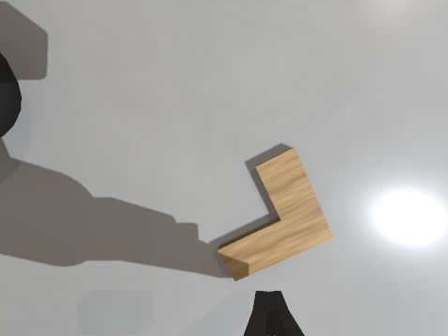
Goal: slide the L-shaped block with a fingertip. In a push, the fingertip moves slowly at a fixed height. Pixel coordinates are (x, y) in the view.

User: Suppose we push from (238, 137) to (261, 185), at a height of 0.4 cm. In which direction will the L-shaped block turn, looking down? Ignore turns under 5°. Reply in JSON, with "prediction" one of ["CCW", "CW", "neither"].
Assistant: {"prediction": "neither"}
